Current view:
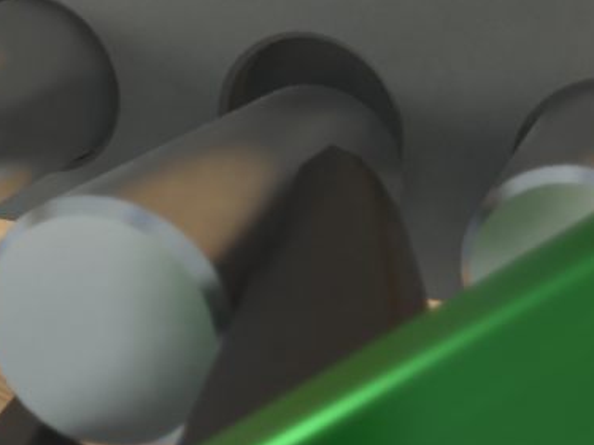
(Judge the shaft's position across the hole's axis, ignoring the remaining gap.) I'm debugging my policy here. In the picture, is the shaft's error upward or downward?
Downward
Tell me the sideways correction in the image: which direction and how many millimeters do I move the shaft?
Left, 2.3 mm
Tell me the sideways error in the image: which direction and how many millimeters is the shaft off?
Right, 2.3 mm
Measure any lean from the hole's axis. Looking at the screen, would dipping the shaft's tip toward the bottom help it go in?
No
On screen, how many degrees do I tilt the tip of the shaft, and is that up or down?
5.1°, up
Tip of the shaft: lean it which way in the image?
Right
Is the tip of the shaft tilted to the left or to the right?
The tip is tilted to the left.
